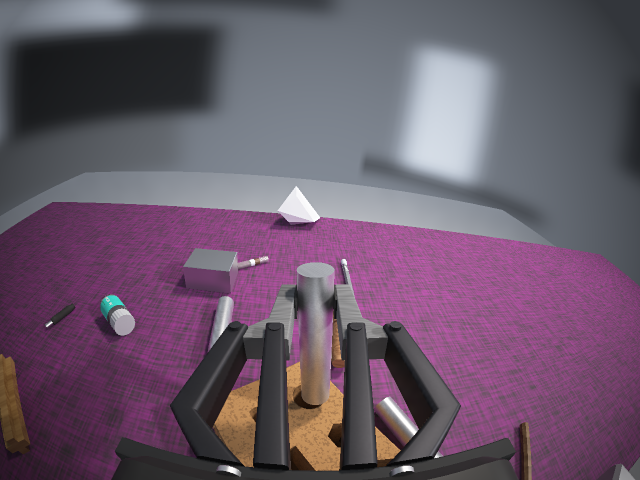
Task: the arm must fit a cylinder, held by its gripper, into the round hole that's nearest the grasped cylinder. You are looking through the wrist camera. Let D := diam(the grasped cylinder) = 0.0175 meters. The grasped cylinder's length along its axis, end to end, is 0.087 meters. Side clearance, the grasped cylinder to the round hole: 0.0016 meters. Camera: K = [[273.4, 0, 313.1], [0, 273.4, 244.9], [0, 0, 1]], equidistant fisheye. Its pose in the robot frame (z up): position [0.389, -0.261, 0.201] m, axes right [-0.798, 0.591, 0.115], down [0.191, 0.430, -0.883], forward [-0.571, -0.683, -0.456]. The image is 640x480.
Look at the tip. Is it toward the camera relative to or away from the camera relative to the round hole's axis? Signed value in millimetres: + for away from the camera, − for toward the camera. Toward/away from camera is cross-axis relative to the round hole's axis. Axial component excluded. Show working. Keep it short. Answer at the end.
Tip at [315, 394], round hole at [308, 395]
Gap along the axis ≈ 8.5 mm
Pushed straight in, it lands at [313, 401]
Its miss has a component of 4.6 px toward the camera
Scale that way ≈ 1.24 px/mm
Offset = 4.6 / 1.24 = 3.7 mm
Answer: -3.7
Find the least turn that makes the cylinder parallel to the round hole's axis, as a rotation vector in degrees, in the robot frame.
[-11, 0, 0]
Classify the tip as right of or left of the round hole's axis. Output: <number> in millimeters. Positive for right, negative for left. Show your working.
Tip at [315, 394], round hole at [308, 395]
Gap along the axis ≈ 8.5 mm
Pushed straight in, it lands at [313, 401]
Its miss has a component of 6.6 px right
Scale that way ≈ 1.52 px/mm
Offset = 6.6 / 1.52 = 4.3 mm
Answer: 4.3
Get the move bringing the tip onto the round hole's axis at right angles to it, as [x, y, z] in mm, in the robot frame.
[0.3, -5.7, 0.0]
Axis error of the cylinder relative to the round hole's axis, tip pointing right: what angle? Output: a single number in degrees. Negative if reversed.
8
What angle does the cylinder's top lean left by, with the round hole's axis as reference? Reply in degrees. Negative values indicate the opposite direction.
8
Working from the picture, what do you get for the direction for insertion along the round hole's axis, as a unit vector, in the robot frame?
[0.00, 0.00, -1.00]
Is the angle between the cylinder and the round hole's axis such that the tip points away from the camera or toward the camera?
Toward
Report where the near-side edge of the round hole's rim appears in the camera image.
[305, 407]
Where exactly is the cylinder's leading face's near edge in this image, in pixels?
[312, 404]
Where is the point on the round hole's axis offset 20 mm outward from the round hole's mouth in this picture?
[311, 378]
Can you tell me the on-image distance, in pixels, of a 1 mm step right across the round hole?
1.5
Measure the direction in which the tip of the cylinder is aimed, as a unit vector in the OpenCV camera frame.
[0.00, 0.95, 0.32]
